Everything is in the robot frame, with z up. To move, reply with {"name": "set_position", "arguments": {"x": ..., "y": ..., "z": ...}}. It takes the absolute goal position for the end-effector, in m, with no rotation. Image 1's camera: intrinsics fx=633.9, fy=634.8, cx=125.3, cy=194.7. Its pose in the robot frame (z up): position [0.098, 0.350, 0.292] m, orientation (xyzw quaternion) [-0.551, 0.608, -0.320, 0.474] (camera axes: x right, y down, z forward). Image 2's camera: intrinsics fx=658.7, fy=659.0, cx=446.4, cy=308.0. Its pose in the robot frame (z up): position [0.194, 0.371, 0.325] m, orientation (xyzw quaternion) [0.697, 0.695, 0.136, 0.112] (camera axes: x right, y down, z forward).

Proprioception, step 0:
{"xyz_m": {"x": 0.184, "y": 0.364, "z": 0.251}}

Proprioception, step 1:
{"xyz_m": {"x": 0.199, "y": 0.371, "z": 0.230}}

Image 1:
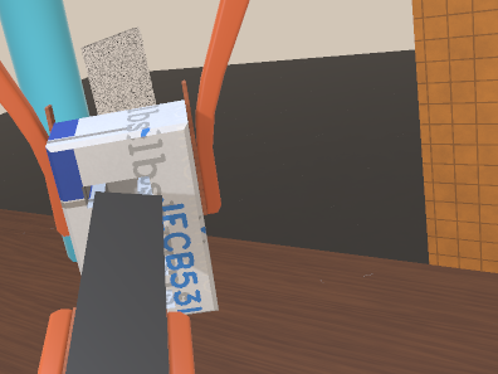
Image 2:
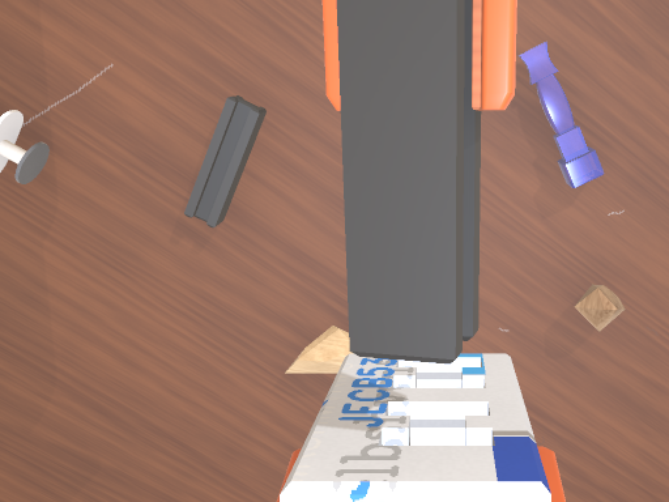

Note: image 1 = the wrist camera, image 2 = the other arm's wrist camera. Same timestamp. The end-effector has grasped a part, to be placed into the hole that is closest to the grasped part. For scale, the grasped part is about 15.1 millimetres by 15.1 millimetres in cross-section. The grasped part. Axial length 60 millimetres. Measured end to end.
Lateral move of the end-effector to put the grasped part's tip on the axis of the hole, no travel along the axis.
{"name": "set_position", "arguments": {"x": 0.200, "y": 0.374, "z": 0.225}}
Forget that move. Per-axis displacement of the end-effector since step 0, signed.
{"x": 0.015, "y": 0.007, "z": -0.021}
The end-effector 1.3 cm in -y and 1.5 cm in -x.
{"name": "set_position", "arguments": {"x": 0.184, "y": 0.358, "z": 0.230}}
